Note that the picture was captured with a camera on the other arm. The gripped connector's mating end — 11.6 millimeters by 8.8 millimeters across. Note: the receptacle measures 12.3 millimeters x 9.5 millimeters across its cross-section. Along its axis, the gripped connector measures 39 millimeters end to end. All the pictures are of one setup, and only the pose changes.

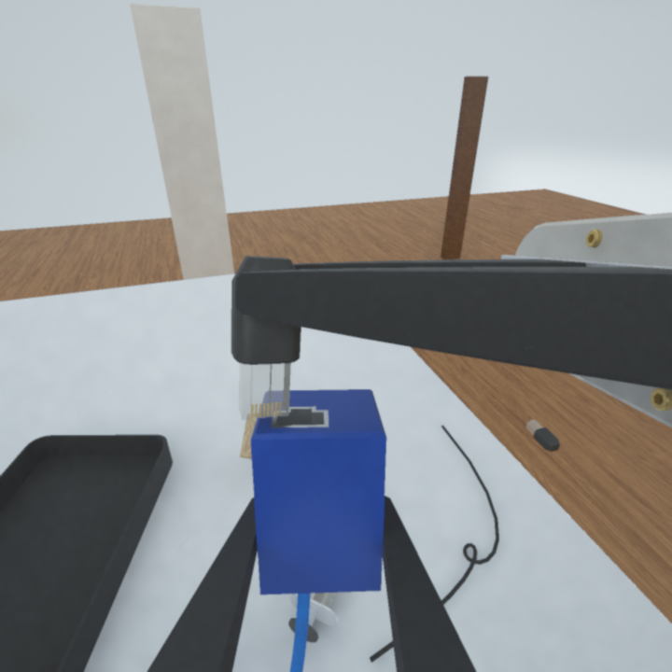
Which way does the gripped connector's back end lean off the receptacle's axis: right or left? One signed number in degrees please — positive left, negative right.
-4

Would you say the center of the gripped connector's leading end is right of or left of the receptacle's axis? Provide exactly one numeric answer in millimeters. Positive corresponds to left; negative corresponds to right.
+9.3
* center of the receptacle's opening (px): [300, 418]
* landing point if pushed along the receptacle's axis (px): [263, 420]
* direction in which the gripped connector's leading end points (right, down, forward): [-0.06, 0.97, 0.22]

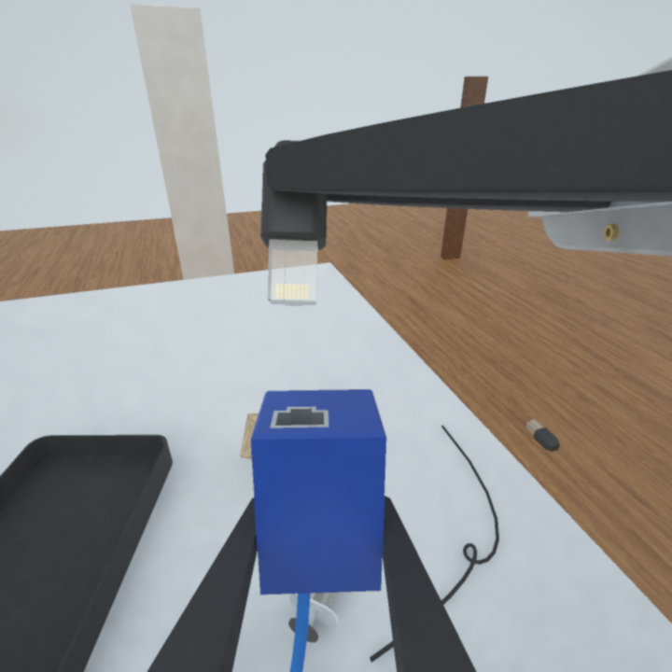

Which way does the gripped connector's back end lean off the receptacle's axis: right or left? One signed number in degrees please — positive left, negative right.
-3

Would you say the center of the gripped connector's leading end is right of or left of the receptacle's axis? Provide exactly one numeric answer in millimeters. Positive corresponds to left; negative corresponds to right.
+1.1
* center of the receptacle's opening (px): [300, 418]
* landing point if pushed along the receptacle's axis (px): [295, 413]
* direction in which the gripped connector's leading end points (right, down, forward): [-0.02, 1.00, -0.07]

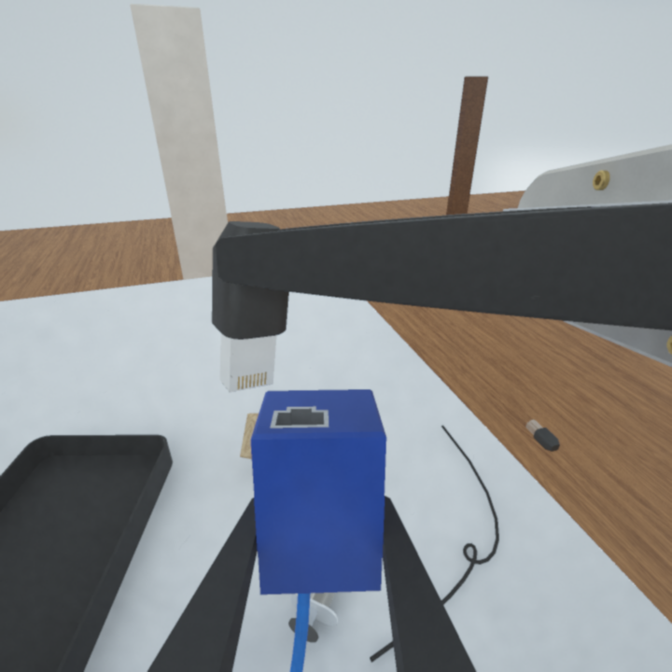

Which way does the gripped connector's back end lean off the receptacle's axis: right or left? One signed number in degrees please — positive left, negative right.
-6

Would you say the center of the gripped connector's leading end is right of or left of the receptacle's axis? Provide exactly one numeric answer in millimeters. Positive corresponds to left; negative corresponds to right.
+13.2
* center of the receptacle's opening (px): [300, 418]
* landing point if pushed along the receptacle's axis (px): [248, 418]
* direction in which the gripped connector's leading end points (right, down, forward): [-0.12, 0.93, 0.36]

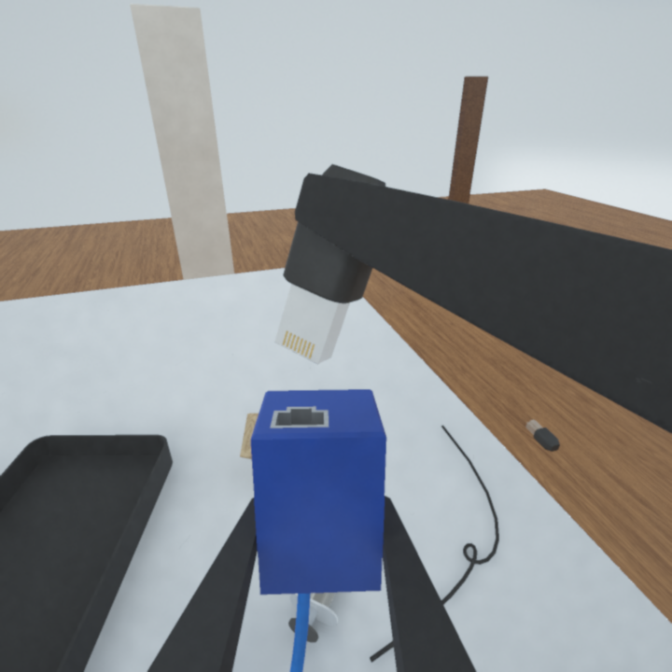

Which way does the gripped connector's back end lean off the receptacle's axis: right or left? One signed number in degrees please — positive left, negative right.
-17

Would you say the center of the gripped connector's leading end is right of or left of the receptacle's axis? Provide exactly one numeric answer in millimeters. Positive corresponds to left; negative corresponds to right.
-1.0
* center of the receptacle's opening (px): [300, 418]
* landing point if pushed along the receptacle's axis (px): [304, 434]
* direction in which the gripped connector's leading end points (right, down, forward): [-0.31, 0.89, 0.33]

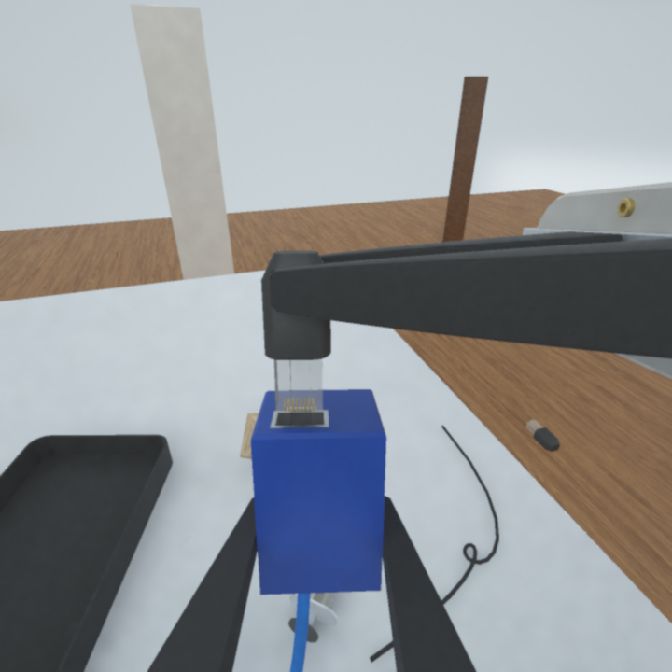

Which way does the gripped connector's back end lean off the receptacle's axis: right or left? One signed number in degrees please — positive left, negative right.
0

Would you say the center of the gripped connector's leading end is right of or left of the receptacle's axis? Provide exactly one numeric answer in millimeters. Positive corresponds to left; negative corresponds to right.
0.0
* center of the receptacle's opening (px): [300, 418]
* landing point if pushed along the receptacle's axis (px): [300, 418]
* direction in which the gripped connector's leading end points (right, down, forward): [0.00, 0.96, 0.27]

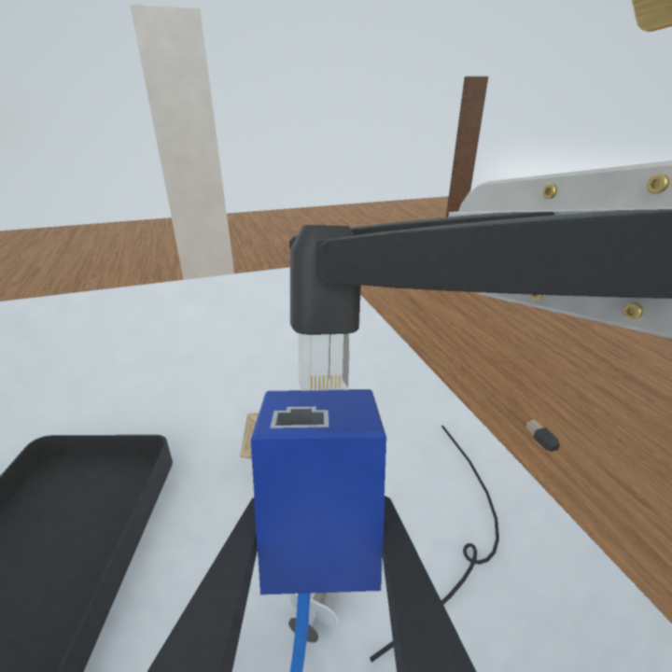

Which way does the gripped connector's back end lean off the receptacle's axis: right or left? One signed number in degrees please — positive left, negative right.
-2

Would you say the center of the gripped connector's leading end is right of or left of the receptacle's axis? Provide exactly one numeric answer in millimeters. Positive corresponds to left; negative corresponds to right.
-5.9
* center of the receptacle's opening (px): [300, 418]
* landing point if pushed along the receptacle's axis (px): [323, 419]
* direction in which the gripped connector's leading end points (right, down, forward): [-0.02, 0.97, 0.24]

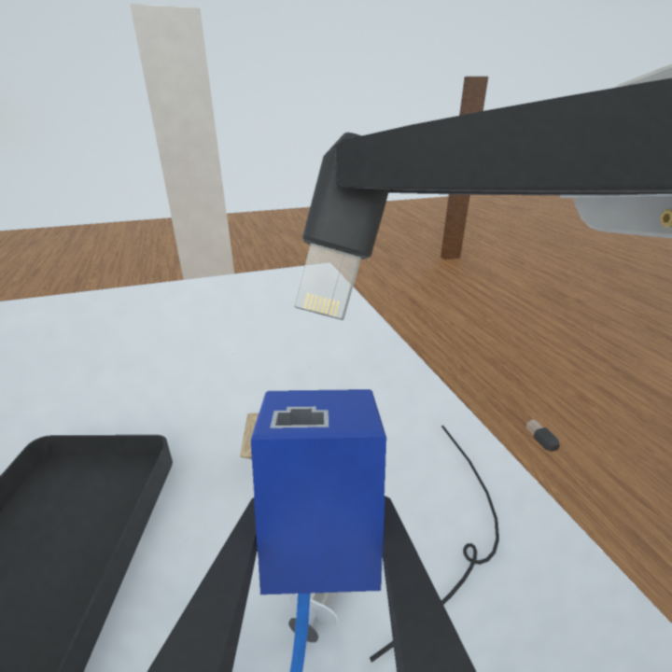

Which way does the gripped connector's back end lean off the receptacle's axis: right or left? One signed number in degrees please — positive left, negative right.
-16

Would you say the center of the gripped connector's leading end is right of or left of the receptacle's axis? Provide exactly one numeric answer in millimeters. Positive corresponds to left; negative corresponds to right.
-5.0
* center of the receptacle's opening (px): [300, 418]
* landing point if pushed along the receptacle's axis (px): [320, 424]
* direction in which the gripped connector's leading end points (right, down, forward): [-0.26, 0.96, 0.11]

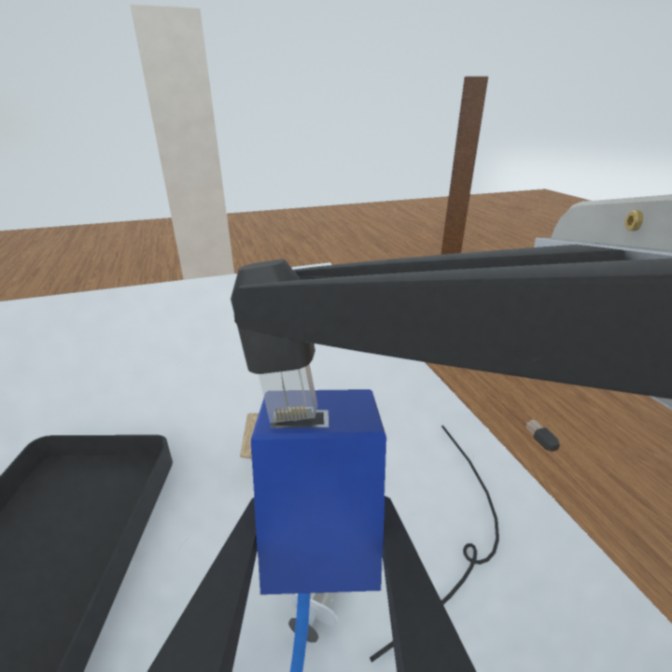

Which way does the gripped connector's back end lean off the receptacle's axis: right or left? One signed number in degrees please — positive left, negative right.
+9

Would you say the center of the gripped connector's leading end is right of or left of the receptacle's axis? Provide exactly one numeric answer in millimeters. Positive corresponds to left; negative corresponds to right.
+1.5
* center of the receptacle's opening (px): [300, 418]
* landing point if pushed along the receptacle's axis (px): [294, 418]
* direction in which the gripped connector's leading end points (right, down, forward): [0.16, 0.93, 0.32]
